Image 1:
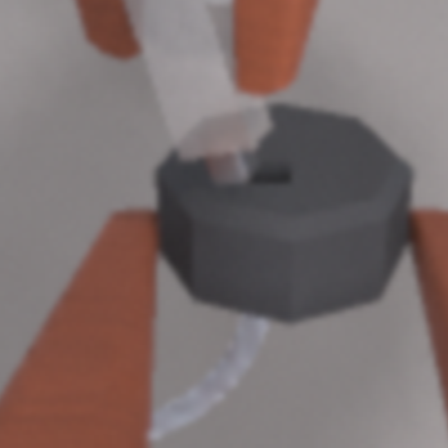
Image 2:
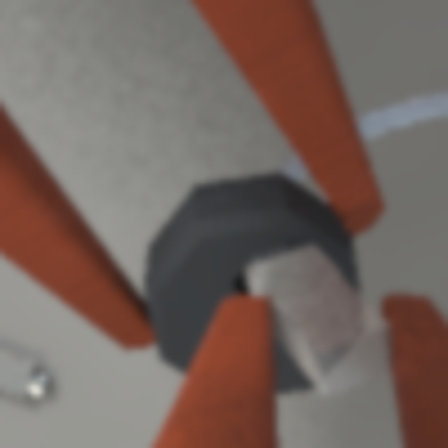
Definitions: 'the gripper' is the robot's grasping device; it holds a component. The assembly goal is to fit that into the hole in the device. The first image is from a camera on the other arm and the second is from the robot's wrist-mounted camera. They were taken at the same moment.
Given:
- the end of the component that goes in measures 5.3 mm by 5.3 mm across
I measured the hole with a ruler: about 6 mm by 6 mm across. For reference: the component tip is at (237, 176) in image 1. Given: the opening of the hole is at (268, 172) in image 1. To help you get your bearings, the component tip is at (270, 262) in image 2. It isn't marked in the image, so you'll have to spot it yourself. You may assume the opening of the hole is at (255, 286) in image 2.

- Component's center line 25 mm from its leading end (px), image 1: (180, 7)
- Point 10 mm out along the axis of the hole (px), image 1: (270, 108)
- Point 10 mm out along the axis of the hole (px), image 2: (256, 318)
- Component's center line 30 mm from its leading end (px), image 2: (350, 353)
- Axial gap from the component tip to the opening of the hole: 1 mm
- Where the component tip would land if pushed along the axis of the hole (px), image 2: (270, 259)
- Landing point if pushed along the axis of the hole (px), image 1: (237, 182)
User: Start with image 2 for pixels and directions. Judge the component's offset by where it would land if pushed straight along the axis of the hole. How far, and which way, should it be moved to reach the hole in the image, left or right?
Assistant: 2 mm left
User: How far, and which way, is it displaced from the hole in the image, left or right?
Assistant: 2 mm right
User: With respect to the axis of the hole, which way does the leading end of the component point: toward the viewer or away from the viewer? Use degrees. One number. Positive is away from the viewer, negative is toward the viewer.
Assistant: 0
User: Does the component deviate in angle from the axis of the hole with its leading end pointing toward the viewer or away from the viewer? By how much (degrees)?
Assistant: 0°
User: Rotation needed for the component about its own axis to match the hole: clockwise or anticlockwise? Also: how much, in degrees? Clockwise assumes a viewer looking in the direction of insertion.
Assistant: Can't tell exactly from this view: probably between 2° clockwise and 34° anticlockwise. A closer look or another angle would help.
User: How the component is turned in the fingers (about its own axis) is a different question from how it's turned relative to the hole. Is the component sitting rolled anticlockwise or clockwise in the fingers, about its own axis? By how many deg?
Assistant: Can't tell exactly from this view: probably between 8° clockwise and 28° anticlockwise. A closer look or another angle would help.
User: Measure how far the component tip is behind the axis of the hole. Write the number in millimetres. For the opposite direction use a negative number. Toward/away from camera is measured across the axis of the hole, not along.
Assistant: -5
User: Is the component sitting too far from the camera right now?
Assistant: No
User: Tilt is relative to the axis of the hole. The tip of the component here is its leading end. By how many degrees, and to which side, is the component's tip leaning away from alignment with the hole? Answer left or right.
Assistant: 20 degrees, left
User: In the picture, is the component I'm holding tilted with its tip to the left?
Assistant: Yes
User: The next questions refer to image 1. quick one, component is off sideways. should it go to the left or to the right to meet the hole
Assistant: to the right
